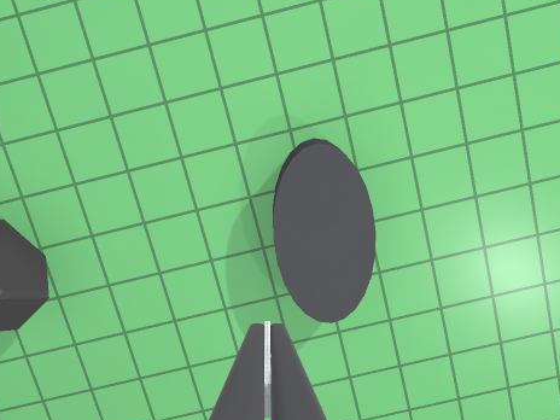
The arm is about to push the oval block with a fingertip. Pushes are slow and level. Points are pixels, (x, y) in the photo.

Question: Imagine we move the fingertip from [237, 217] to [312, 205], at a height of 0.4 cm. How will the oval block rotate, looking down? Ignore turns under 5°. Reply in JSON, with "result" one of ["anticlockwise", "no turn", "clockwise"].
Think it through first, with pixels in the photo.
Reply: In the photo, it goes mostly right.
The center of mass is at [322, 230]. Projected to the push's height, it's at [320, 226].
The push's line passes above the center of mass.
Pushing right, above the center of mass, turns it clockwise.
Answer: {"result": "clockwise"}
